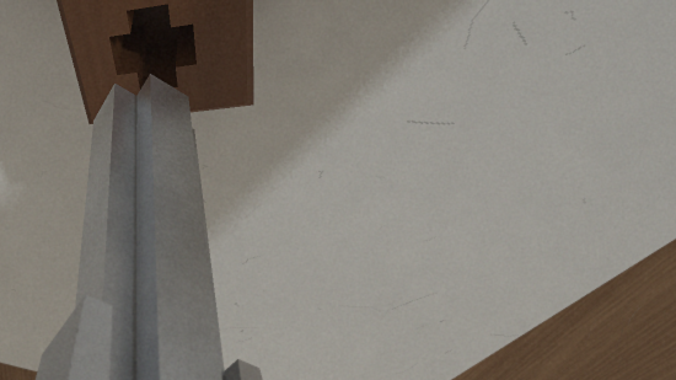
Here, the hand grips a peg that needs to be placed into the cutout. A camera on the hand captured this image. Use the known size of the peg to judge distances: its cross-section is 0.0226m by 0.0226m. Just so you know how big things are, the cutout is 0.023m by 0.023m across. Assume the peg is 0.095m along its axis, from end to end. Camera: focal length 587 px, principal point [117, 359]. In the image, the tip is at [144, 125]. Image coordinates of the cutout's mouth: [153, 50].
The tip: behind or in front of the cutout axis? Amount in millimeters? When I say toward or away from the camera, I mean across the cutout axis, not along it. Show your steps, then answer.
Tip at [144, 125], cutout at [153, 50]
Gap along the axis ≈ 34.2 mm
Pushed straight in, it lands at [153, 51]
Its miss has a component of 0.3 px away from the viewer
Scale that way ≈ 3.58 px/mm
Offset = 0.3 / 3.58 = 0.1 mm
=> behind, 0.1 mm
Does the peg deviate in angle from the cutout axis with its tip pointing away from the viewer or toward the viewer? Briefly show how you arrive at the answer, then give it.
If it were straight, the peg would be seen about 34° from end-on
It's seen about 28° from end-on
Its back end leans 34 - 28 = 6° toward the viewer, so its tip points away from the viewer
=> away
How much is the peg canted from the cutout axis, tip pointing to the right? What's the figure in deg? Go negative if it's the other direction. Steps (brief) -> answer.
Tip at [144, 125]
50 mm back along its center line: [146, 256]
If it were straight, that would be at [125, 277]
The difference has a component of 17.8 px to the right
At about 5.14 px/mm, that's 17.8 / 5.14 = 3.5 mm
Its back end leans asin(3.5 / 50) = 4° that way, so its tip points to the left
=> -4
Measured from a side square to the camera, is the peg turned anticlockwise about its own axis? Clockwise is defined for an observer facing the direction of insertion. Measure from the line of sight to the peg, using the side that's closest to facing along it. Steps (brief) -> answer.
Across its tip, its midline runs from [103, 102] to [182, 146]
Square to the camera, that would run from [98, 126] to [190, 123]
So it's rolled about 32° clockwise
=> no
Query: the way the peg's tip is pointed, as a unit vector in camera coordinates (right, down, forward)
[0.02, -0.76, 0.65]
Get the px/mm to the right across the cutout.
3.6
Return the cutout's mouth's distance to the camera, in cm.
18.5 cm
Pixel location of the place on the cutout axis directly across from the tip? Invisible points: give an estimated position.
[144, 124]
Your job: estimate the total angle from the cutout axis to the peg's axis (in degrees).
8 deg
